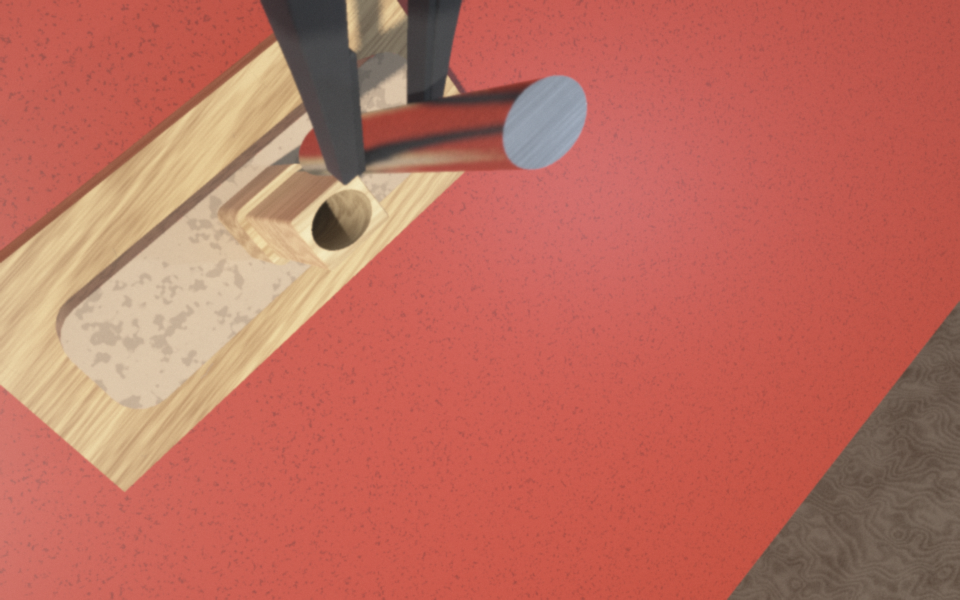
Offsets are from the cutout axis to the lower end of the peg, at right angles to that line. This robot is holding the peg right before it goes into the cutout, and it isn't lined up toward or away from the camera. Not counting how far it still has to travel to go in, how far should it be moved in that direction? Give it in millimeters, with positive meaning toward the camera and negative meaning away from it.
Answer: -5.6 mm
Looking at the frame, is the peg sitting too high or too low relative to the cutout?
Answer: Too high
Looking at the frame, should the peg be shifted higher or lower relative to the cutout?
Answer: Lower
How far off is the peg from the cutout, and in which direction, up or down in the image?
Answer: 15.2 mm up
